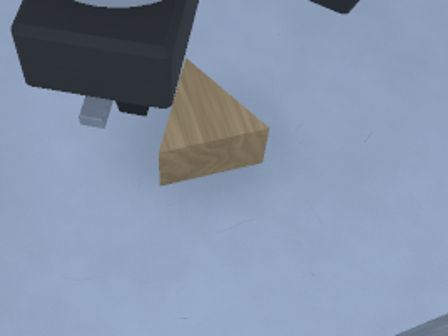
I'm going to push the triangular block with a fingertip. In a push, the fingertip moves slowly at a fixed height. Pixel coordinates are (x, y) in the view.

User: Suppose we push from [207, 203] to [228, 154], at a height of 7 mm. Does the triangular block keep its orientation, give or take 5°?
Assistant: No.
